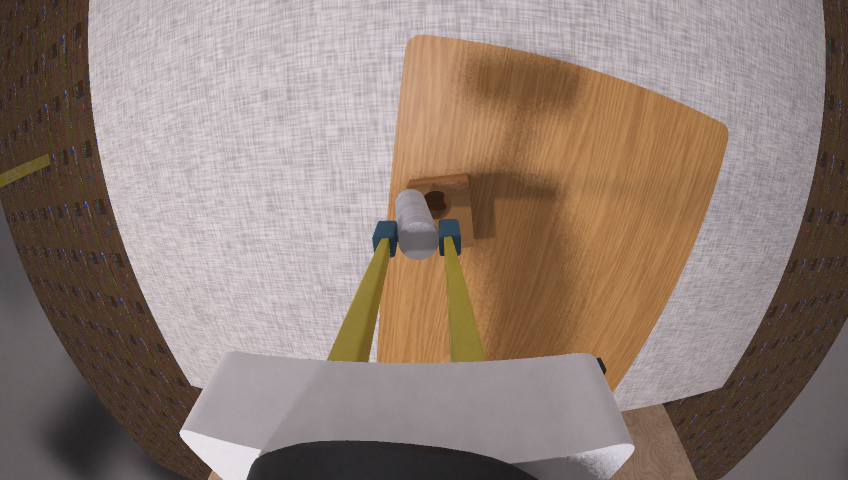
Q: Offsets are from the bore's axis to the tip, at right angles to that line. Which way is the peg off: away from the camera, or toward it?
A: toward

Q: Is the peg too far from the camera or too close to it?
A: Too close to the camera, by 5.9 mm.

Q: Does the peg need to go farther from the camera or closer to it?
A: Farther from the camera, by 5.9 mm.

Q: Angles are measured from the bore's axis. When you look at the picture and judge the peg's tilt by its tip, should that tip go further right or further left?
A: The tip should go further right.

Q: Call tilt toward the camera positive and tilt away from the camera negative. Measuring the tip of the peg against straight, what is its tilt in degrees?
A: -4°

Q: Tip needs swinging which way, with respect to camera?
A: Toward the camera.

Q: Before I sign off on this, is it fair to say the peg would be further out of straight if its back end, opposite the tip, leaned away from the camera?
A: No

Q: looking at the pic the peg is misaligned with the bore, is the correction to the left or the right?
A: to the right

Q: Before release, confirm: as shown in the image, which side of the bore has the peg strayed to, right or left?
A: Left

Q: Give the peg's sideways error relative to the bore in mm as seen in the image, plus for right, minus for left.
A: -18.7 mm
